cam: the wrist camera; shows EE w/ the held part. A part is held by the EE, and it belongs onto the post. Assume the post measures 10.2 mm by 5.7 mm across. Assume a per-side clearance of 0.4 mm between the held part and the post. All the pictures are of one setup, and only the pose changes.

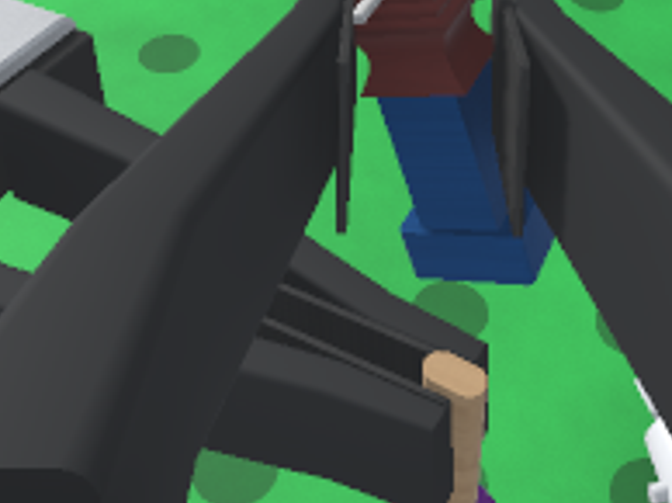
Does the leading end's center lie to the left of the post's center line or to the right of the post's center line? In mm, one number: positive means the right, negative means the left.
+4
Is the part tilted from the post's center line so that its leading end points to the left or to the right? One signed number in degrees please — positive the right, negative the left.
+19

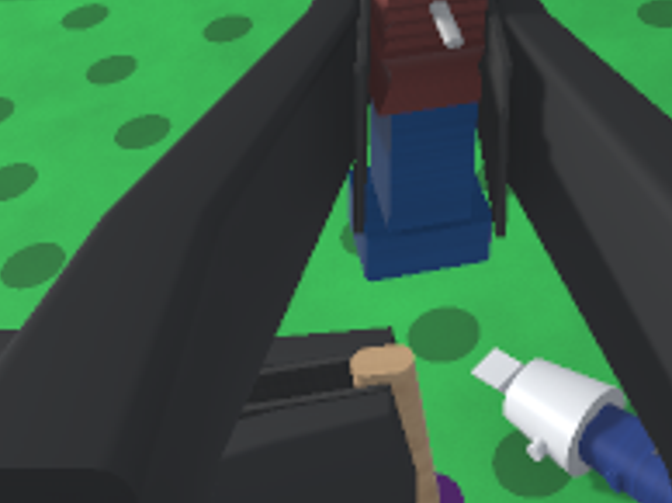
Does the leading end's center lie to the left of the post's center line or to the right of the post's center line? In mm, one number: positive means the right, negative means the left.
+9
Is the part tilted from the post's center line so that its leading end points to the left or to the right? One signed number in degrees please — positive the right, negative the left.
-8

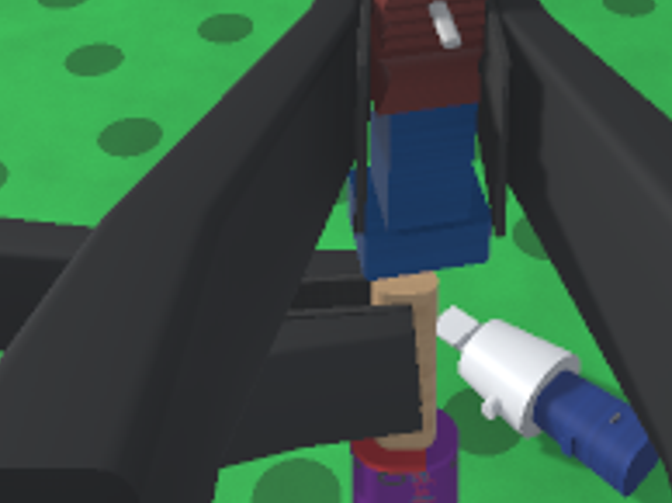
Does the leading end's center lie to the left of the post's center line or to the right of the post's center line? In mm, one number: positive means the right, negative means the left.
+2
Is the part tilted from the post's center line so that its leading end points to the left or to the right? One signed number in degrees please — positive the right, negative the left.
-1

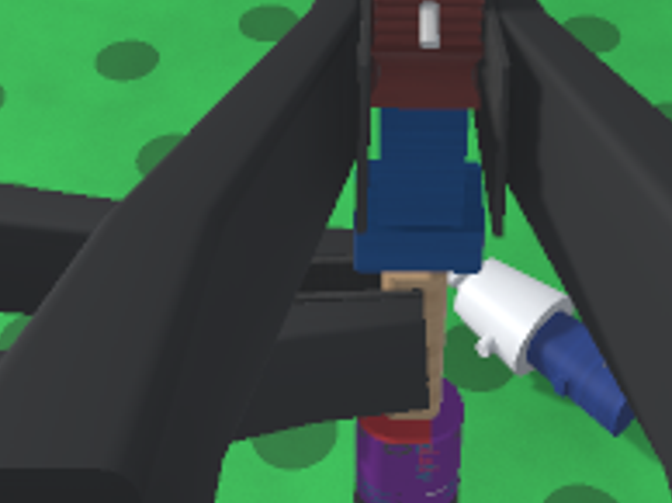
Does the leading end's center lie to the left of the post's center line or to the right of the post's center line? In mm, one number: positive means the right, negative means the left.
0
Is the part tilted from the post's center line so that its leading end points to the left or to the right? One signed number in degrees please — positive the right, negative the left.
0

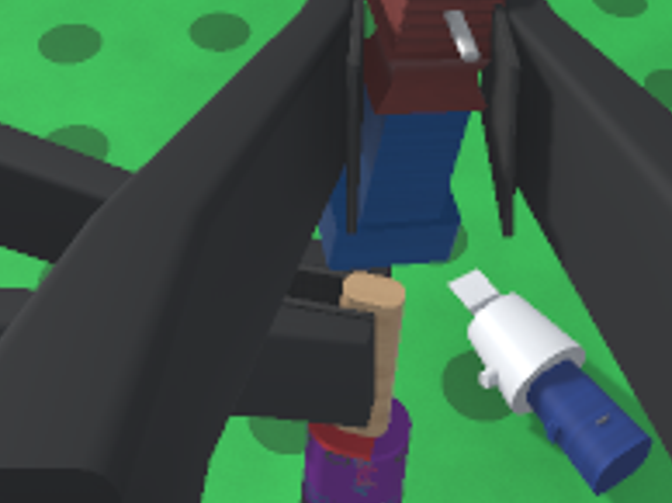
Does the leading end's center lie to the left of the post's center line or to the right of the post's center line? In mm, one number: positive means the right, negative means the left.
0
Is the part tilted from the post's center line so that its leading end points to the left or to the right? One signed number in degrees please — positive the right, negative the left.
-6

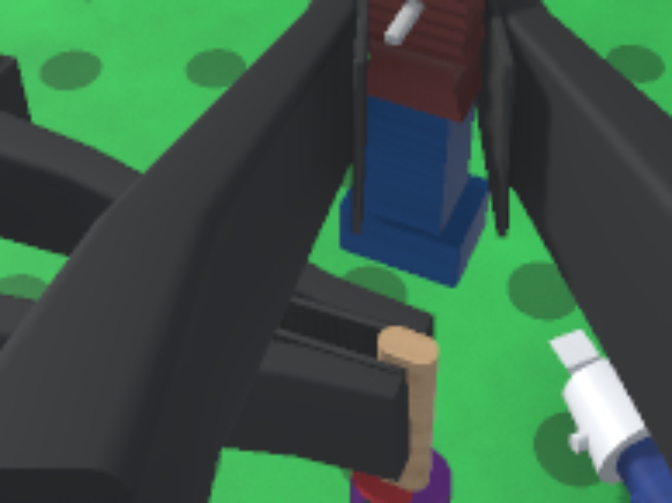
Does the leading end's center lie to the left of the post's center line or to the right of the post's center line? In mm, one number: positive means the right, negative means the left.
0
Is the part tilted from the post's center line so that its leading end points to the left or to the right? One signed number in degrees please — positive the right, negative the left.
0

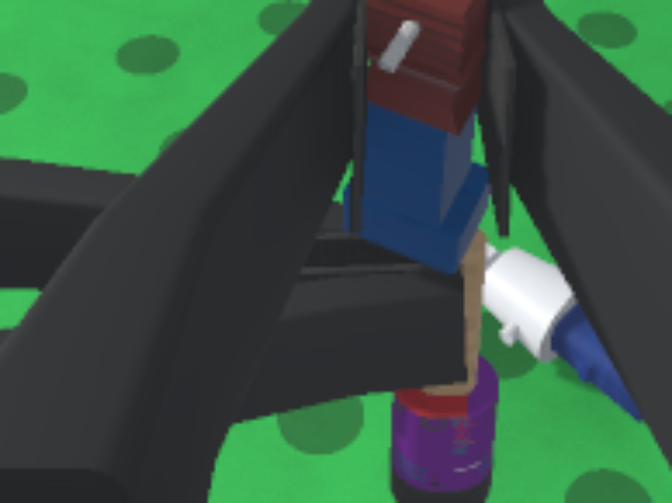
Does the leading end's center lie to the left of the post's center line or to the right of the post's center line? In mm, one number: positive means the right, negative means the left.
-6
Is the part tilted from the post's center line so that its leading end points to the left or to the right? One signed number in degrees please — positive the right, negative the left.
-1

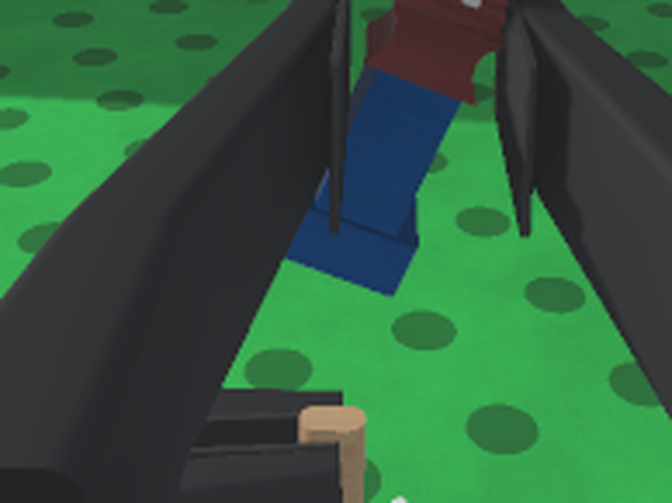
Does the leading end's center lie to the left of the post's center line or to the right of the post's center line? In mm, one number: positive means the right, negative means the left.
0
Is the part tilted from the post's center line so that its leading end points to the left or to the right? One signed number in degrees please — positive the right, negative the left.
-22
